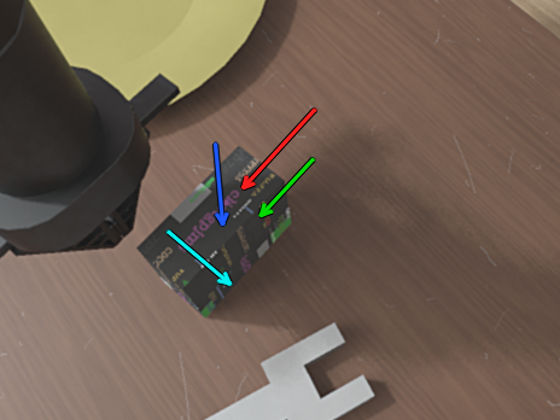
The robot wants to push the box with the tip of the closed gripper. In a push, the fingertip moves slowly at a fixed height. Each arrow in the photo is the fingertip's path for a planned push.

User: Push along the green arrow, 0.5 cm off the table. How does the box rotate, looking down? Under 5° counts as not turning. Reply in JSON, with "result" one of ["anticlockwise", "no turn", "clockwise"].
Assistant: {"result": "no turn"}
